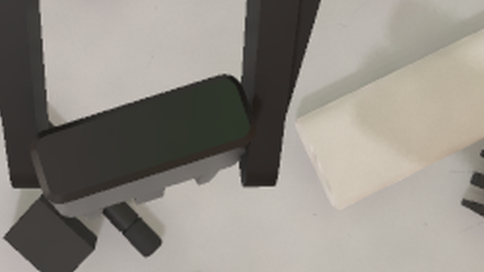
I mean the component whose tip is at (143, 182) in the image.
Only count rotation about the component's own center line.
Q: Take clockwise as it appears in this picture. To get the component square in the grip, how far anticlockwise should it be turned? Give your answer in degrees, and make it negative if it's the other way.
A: -18

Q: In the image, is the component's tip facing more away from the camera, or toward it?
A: away

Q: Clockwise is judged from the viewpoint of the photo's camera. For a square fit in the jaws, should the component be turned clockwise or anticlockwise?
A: clockwise

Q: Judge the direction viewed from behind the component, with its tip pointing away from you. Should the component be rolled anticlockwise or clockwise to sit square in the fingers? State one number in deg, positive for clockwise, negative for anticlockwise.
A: 18
